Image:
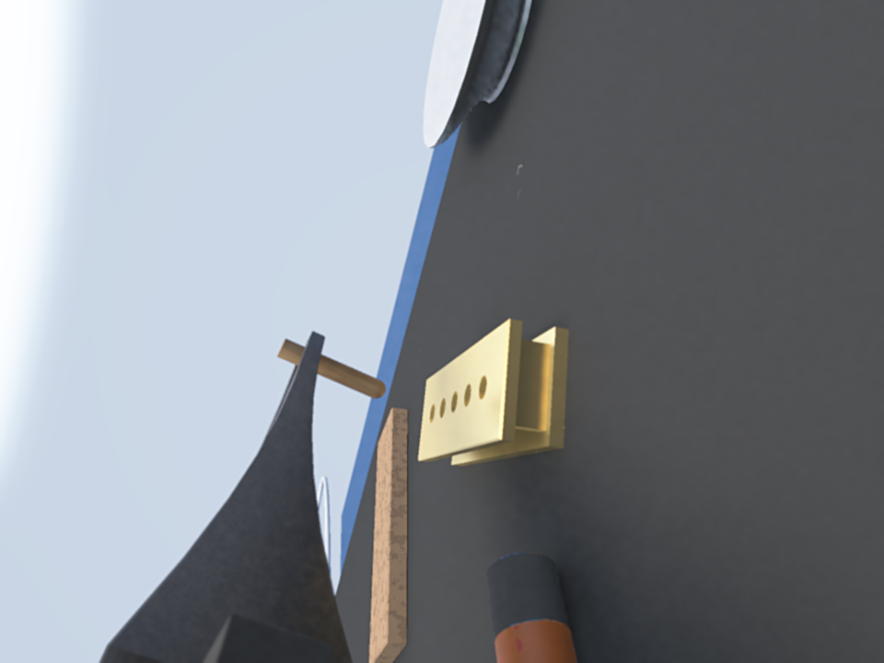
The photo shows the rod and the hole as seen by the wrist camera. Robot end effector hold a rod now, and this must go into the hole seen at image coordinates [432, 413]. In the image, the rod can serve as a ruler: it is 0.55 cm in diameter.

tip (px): (384, 392)
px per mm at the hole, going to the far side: 0.8
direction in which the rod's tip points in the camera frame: [0.88, 0.42, 0.24]
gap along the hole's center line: 17.3 mm
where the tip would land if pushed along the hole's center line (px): (443, 401)
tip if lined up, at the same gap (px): (376, 405)
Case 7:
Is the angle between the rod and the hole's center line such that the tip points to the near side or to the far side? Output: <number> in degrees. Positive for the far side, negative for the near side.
+3
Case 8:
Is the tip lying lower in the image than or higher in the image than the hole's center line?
higher
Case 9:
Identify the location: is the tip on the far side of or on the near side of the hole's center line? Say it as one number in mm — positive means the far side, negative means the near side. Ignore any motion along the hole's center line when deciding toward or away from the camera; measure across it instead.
-11.9
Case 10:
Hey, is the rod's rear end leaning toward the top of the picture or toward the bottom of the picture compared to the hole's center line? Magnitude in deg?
15° up
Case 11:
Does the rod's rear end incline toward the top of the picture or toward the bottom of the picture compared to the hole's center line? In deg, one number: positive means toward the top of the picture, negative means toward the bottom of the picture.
+15
